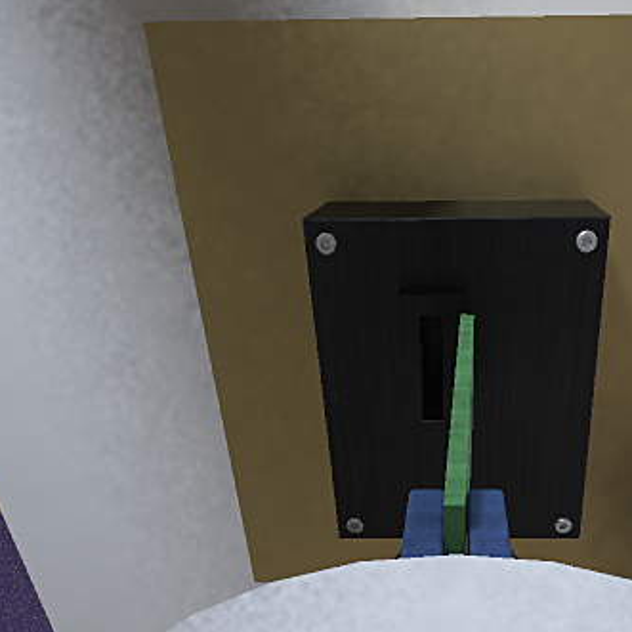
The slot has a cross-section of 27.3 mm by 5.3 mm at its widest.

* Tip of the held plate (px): [467, 363]
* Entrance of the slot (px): [431, 370]

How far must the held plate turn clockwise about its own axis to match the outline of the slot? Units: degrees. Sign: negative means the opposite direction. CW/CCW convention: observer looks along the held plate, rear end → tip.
-1
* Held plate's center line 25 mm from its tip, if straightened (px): [466, 401]

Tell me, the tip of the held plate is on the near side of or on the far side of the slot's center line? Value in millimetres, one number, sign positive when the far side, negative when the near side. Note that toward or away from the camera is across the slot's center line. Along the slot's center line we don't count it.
-3.7

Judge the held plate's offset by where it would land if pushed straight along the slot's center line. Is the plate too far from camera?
No

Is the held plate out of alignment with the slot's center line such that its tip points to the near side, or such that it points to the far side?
Near side
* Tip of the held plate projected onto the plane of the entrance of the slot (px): [467, 359]
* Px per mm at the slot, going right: 3.9
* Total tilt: 5°
